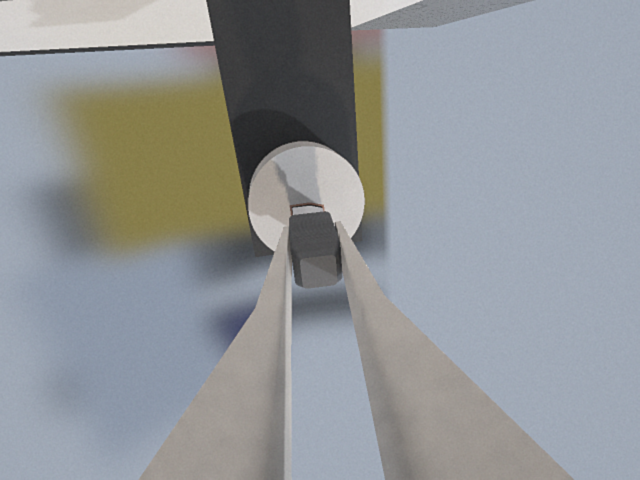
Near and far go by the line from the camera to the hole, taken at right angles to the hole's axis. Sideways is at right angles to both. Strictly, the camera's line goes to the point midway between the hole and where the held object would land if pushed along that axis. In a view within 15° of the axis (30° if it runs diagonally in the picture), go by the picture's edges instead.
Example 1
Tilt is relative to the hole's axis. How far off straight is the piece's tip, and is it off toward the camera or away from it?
3°, toward the camera
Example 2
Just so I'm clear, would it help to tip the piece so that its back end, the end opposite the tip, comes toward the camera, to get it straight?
Yes
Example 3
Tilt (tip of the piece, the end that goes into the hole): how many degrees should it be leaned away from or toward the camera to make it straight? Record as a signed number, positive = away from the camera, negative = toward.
3°
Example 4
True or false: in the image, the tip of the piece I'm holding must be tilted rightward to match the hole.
False
